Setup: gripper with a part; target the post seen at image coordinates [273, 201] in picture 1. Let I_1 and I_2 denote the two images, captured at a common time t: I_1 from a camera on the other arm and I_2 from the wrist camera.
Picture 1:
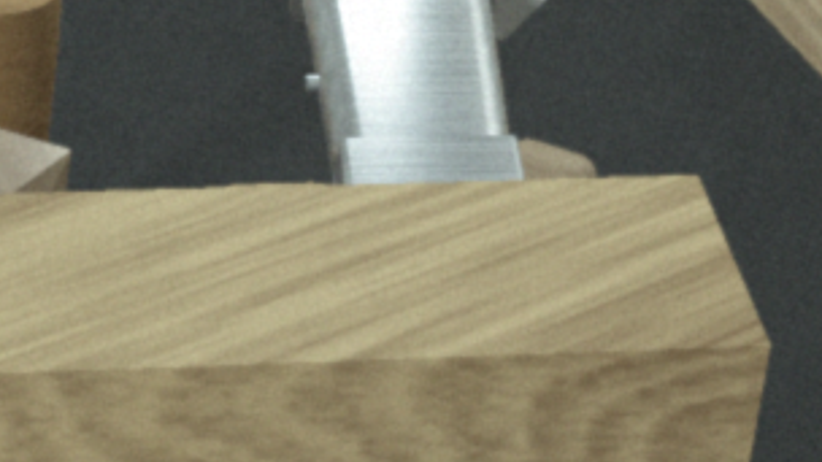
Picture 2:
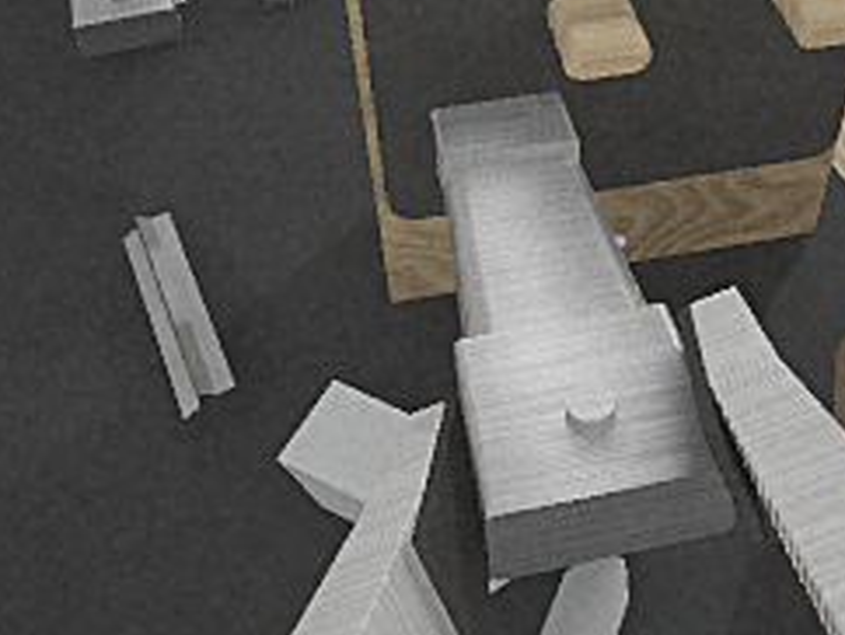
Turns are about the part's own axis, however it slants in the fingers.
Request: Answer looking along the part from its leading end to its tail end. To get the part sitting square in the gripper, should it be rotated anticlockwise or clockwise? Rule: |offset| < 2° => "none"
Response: clockwise
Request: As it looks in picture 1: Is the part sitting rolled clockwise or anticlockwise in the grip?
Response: anticlockwise
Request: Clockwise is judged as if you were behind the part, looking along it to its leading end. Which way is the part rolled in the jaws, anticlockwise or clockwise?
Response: clockwise
